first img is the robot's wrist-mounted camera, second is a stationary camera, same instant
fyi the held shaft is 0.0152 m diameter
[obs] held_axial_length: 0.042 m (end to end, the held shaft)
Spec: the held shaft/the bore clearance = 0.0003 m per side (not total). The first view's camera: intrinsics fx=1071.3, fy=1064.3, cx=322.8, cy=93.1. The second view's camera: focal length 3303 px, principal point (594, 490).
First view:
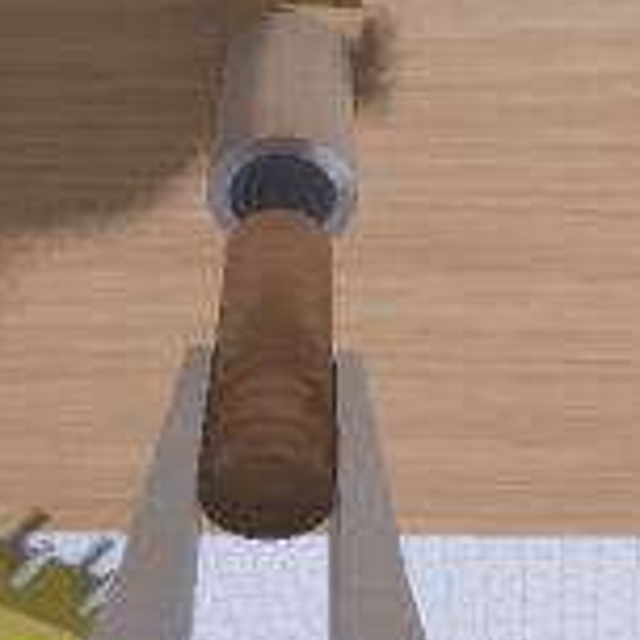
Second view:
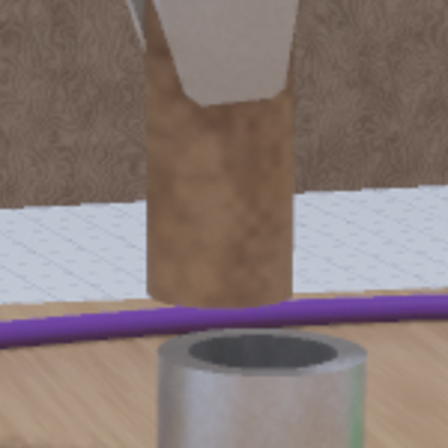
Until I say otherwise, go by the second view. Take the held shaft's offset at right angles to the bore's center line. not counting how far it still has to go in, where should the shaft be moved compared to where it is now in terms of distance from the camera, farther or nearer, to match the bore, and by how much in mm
farther, 1.0 mm
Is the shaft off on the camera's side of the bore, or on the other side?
the camera's side
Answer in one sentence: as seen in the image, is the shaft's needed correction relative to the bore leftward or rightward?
Its needed correction is rightward.
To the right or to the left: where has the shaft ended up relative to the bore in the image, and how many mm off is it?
To the left, 4.5 mm
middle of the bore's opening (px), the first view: (282, 197)
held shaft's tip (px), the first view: (279, 250)
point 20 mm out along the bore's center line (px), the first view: (277, 291)
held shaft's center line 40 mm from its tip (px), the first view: (267, 487)
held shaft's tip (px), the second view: (220, 293)
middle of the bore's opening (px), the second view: (262, 351)
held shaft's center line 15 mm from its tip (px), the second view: (220, 150)
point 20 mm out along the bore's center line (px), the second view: (266, 163)
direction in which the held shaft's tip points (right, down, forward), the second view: [-0.03, 0.96, 0.27]
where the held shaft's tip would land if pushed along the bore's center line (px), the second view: (219, 353)
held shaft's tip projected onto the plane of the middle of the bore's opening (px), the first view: (280, 222)
